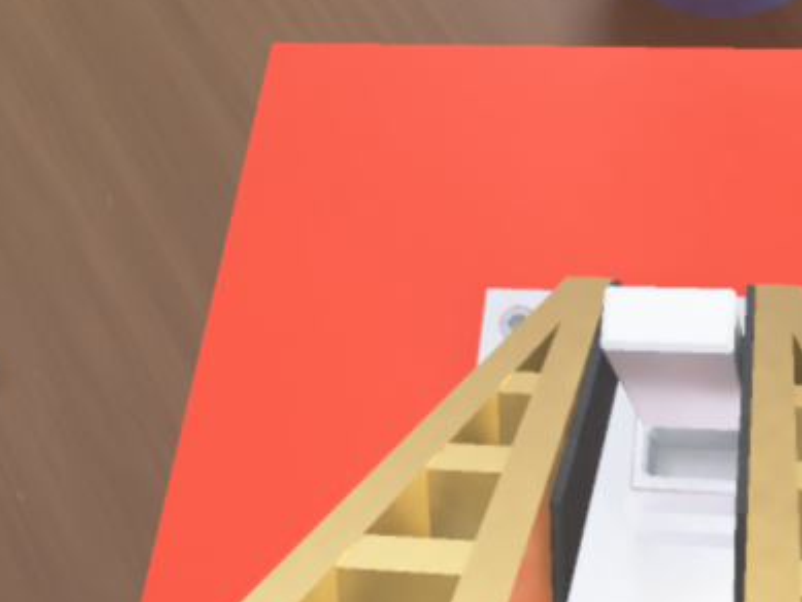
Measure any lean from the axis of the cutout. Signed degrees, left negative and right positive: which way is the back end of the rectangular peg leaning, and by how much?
-1.6°
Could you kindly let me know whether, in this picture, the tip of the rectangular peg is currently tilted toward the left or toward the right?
The tip is tilted toward the right.
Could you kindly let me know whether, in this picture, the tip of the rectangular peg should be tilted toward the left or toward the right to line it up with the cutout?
The tip should be tilted toward the left.
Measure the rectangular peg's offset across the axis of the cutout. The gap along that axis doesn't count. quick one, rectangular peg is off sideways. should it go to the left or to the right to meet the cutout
to the left
